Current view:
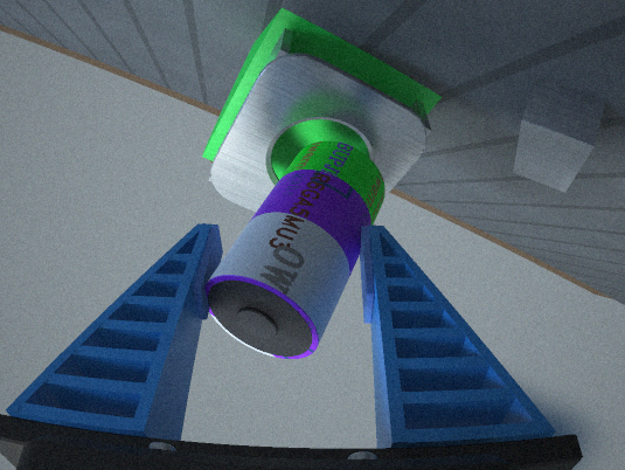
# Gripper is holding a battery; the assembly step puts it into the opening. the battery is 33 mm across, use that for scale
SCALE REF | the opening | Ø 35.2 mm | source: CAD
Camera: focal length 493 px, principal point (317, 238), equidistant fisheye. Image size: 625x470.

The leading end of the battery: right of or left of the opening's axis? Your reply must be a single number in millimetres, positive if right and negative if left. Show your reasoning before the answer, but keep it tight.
Tip at (338, 182), opening at (320, 164)
Gap along the axis ≈ 9.8 mm
Pushed straight in, it lands at (337, 165)
Its miss has a component of 17.7 px right
Scale that way ≈ 2.85 px/mm
Offset = 17.7 / 2.85 = 6.2 mm
Answer: 6.2
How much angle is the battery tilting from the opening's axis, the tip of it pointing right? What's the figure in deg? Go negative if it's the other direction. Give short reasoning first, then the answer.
Tip at (338, 182)
50 mm back along its center line: (276, 290)
If it were straight, that would be at (340, 300)
The difference has a component of 64.7 px left
At about 3.75 px/mm, that's 64.7 / 3.75 = 17.3 mm
Its rear end leans asin(17.3 / 50) = 20° that way, so its tip points right
Answer: 20
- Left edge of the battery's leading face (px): (293, 172)
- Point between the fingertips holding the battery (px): (290, 238)
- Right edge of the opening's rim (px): (370, 164)
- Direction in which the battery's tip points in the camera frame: [0.36, -0.66, 0.66]
